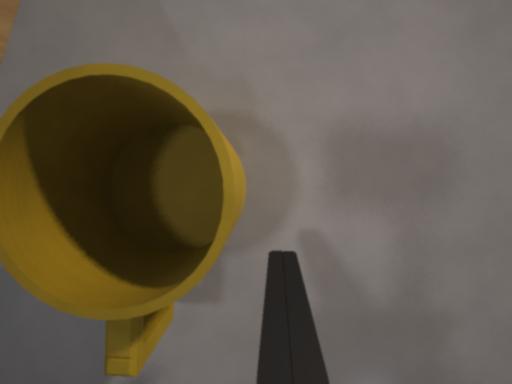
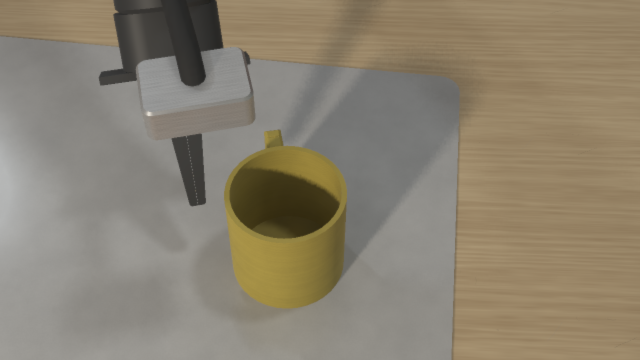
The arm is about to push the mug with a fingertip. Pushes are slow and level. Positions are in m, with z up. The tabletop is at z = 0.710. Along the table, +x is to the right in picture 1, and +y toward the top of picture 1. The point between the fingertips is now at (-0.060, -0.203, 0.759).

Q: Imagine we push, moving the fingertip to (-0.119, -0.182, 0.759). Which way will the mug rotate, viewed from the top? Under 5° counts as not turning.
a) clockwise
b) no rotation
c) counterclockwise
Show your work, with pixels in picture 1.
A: The push goes from (281, 254) to (142, 206).
In picture 1, it goes mostly left.
The center of mass is at (156, 202). Projected to the push's height, it's at (144, 204).
The push's line passes through the center of mass.
Pushing left, through the center of mass, slides it with almost no turn.
Answer: b
